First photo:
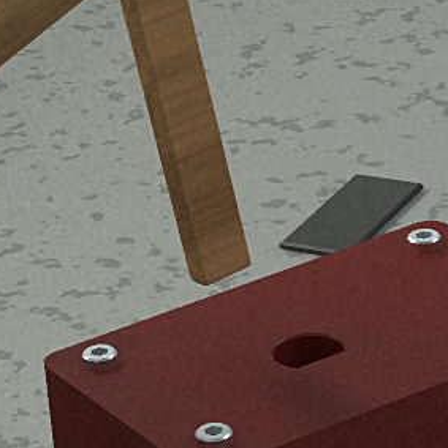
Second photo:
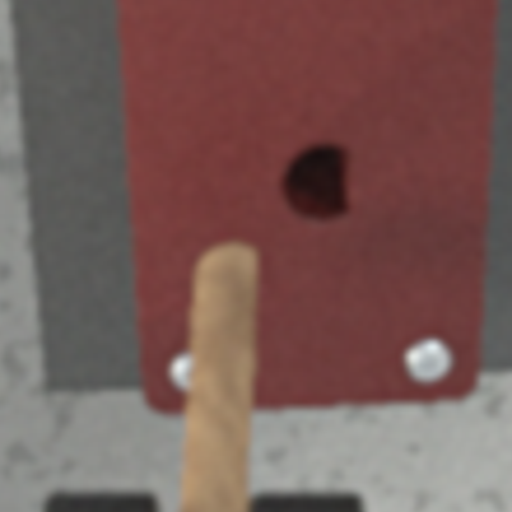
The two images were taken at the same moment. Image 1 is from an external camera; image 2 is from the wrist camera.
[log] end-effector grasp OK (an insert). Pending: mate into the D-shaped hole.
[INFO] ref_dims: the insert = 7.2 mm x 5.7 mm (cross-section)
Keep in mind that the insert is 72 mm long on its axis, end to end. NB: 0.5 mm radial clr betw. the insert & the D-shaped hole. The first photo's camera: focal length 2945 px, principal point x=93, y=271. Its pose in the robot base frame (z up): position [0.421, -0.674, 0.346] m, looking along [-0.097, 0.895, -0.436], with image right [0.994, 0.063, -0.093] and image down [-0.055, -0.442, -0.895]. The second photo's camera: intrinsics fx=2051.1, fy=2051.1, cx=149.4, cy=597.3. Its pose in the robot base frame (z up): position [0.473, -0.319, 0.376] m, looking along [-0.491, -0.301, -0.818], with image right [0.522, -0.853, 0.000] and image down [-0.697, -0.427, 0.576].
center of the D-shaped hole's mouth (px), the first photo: x=308, y=350
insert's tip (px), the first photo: x=221, y=271
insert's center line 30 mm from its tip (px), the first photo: x=162, y=35
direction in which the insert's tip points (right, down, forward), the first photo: [0.23, 0.87, 0.44]
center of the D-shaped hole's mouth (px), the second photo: x=324, y=184
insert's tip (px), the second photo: x=234, y=275
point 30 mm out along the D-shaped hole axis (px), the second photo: x=349, y=328
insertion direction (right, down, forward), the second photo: [0.00, -0.58, 0.82]
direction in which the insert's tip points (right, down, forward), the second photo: [0.06, -0.68, 0.73]
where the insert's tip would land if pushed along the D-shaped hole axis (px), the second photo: x=231, y=237
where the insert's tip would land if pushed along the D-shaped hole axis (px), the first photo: x=226, y=335
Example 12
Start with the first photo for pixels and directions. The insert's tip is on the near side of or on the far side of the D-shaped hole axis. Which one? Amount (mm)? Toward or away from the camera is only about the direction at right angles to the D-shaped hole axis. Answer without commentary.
far side, 5.1 mm
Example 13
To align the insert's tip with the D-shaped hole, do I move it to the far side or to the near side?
near side
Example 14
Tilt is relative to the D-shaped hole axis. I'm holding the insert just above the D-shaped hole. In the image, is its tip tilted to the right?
Yes
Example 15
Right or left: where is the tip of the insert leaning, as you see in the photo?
right
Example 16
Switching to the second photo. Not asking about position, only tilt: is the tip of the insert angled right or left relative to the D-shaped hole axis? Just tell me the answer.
right
